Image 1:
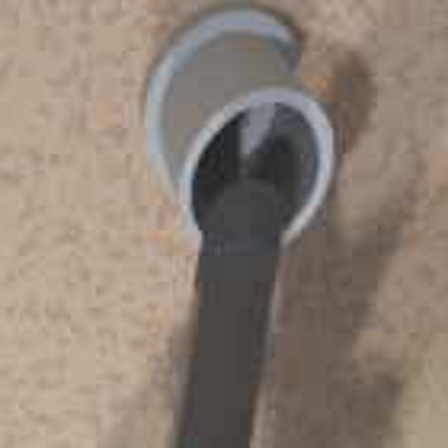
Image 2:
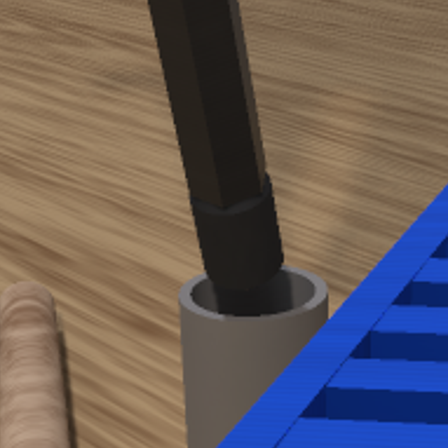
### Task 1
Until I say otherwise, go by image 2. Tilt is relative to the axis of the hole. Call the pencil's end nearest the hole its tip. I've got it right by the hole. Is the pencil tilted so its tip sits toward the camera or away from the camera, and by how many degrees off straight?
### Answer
Tip away from the camera, 21°
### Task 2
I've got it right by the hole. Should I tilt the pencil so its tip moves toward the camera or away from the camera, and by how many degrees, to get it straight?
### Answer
Tip toward the camera, 21°
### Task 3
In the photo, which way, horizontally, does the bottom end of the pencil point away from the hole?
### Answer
Right
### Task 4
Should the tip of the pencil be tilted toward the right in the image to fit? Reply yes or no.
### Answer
no
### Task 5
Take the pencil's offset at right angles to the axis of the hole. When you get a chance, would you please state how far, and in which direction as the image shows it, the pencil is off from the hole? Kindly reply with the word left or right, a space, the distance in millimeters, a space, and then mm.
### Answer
left 1 mm
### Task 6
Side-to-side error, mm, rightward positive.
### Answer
-1 mm
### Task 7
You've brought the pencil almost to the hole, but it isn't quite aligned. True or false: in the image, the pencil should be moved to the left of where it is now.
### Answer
False
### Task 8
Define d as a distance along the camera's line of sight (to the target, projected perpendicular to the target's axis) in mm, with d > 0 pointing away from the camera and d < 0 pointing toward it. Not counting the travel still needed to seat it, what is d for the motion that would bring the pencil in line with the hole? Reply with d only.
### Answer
3
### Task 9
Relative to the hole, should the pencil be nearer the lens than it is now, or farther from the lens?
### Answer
Farther
